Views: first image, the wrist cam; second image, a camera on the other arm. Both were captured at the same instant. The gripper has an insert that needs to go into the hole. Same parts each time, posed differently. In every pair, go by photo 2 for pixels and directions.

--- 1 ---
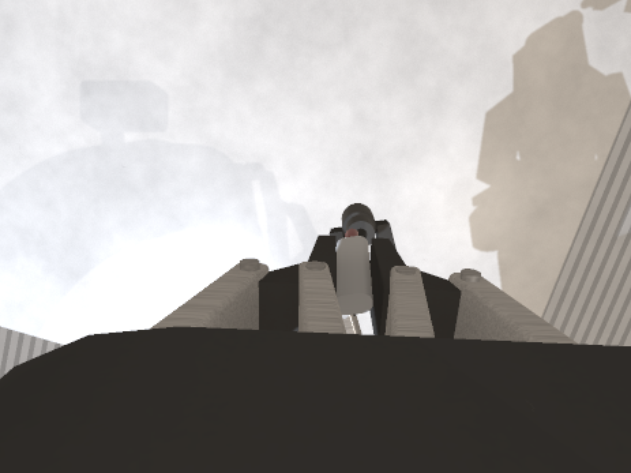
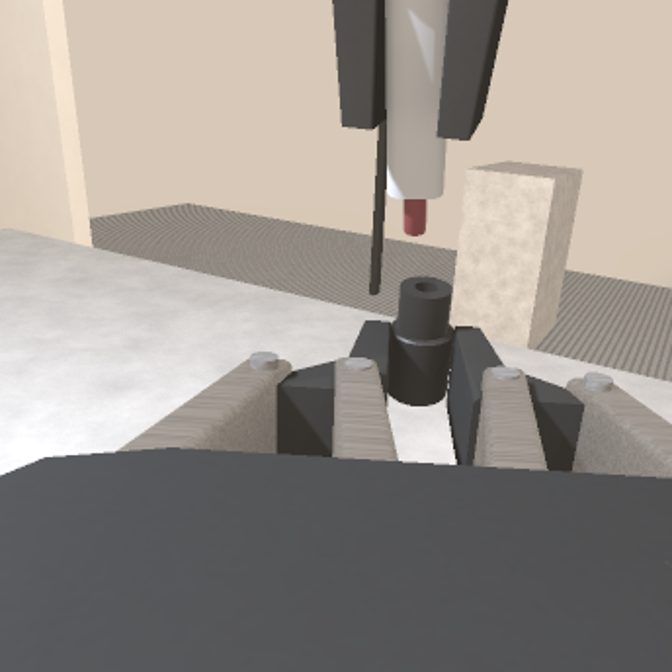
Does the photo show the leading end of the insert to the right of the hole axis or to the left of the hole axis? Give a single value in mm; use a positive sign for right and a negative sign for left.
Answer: -3.4
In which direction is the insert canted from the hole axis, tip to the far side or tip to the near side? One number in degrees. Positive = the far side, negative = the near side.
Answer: +10

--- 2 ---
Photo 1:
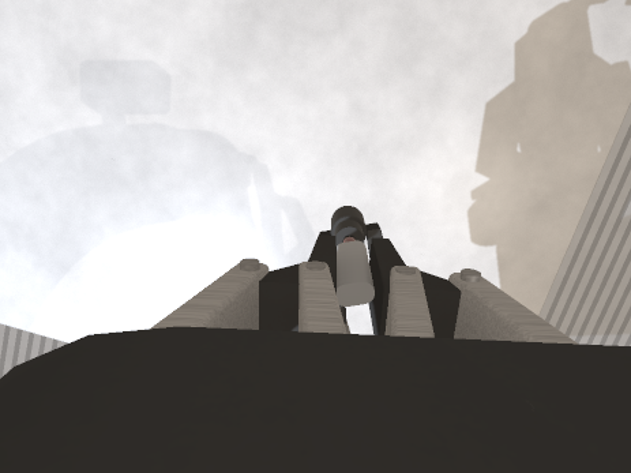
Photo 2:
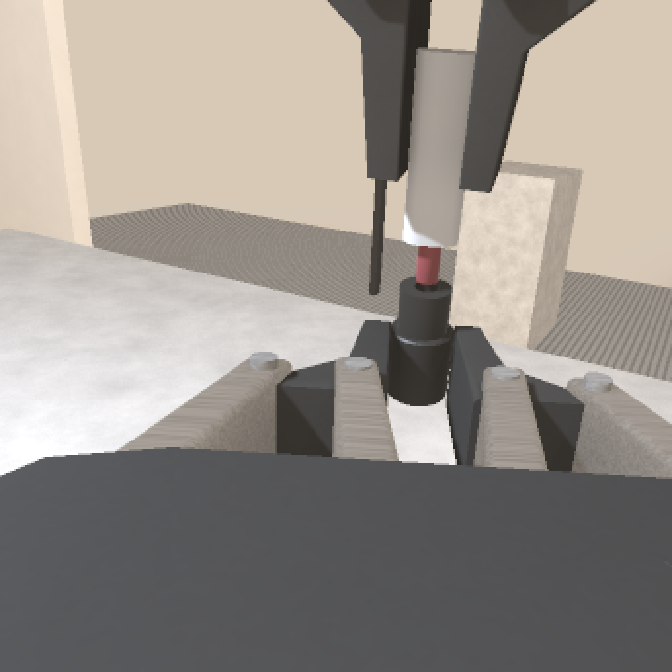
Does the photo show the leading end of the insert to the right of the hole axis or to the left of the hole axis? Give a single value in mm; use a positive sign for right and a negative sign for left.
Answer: 0.0
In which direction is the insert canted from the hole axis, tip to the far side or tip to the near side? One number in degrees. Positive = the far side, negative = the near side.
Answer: 0

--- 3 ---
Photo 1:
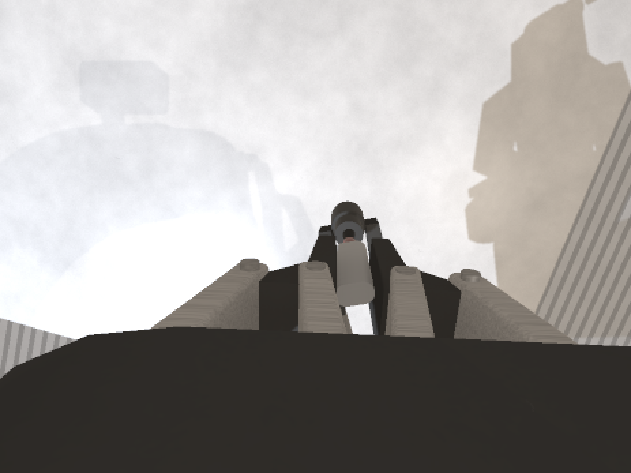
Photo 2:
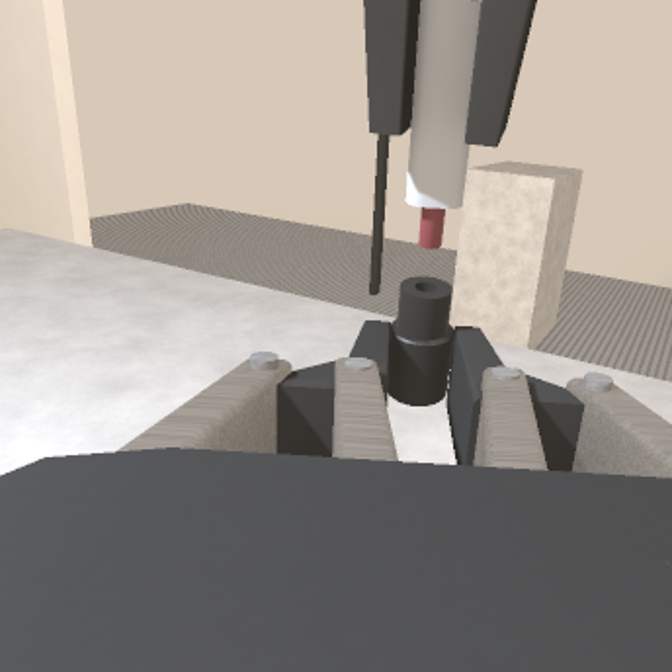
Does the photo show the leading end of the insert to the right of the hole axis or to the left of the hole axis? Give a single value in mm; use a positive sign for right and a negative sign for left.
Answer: -0.1
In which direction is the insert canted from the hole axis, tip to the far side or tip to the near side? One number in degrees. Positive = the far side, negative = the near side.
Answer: 0

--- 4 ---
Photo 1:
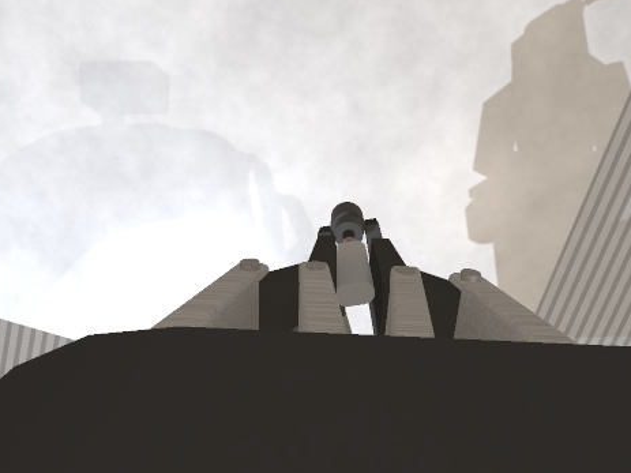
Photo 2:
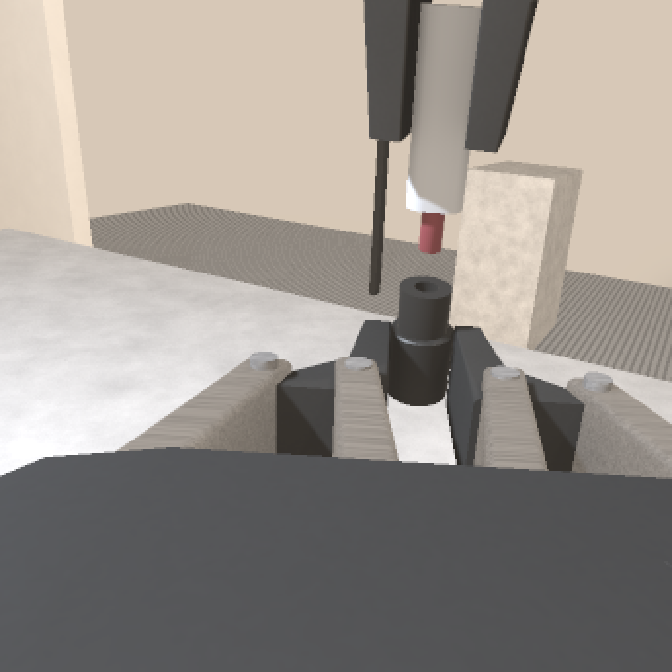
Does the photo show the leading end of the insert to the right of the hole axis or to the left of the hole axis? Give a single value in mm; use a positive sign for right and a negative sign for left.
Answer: 0.0
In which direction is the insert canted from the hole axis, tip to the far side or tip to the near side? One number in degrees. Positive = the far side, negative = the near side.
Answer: 0

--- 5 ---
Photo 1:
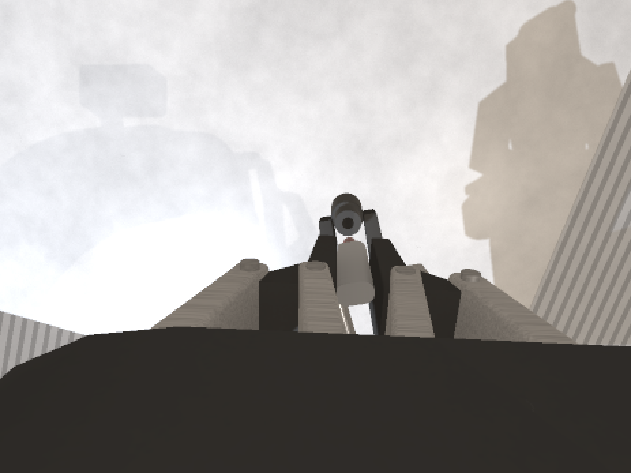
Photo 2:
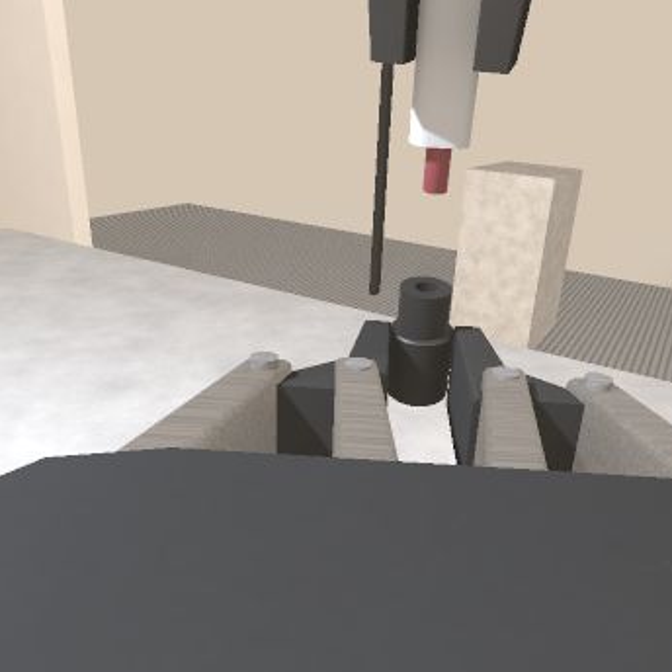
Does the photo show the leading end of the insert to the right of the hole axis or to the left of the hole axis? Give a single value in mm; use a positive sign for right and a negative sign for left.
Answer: -0.2
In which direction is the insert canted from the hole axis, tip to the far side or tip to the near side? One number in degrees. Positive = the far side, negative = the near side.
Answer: 0
